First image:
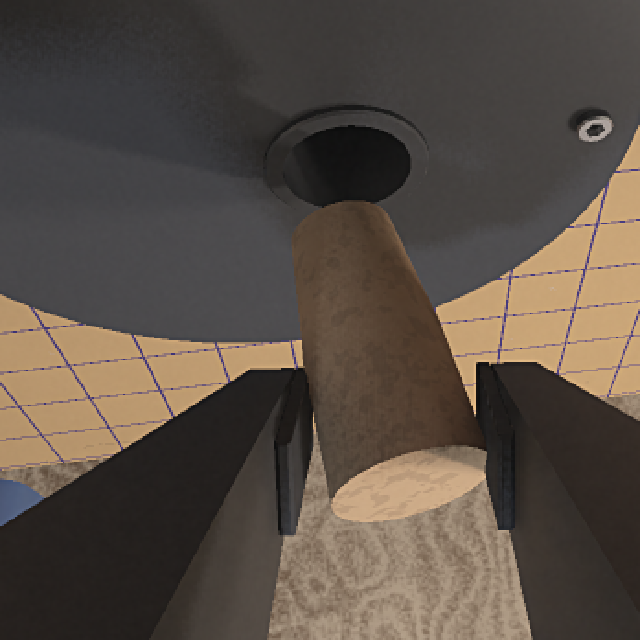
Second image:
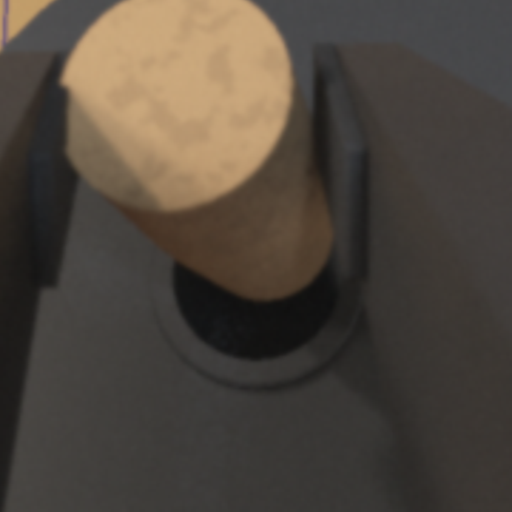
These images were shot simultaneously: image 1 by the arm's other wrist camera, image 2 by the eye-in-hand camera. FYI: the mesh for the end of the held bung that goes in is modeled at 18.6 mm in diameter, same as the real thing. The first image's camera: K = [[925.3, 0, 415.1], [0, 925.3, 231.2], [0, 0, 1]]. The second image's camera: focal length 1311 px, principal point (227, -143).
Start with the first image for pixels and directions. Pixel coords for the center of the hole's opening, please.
(347, 169)

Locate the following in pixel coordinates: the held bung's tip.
(341, 234)

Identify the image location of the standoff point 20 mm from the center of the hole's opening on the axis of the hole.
(360, 282)

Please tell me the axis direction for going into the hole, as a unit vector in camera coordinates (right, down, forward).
[-0.13, -0.80, 0.58]

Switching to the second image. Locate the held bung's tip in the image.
(266, 230)

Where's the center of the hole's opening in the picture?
(256, 272)

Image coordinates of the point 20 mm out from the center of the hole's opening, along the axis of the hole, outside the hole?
(242, 213)

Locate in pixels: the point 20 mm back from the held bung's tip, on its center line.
(223, 166)

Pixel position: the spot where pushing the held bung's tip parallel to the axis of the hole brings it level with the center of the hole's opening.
(272, 261)

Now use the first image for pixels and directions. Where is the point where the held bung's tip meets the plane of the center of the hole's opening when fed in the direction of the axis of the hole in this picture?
(335, 175)

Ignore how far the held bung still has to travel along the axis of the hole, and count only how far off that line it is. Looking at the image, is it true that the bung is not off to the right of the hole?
Yes

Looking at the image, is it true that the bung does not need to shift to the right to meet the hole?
No

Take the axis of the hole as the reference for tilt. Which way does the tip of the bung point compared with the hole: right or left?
Left

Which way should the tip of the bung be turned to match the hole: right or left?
Right

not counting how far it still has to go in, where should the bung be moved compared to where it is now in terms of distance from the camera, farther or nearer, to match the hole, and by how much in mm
nearer, 1.1 mm

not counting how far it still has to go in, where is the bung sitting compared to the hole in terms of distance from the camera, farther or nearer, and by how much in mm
farther, 1.1 mm

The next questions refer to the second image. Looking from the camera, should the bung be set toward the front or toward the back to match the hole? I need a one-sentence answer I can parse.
It should be set toward the front.

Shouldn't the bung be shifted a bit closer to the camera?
Yes

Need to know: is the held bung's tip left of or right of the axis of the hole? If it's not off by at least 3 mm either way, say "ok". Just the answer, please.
ok

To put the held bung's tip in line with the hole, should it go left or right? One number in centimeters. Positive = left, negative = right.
+0.20
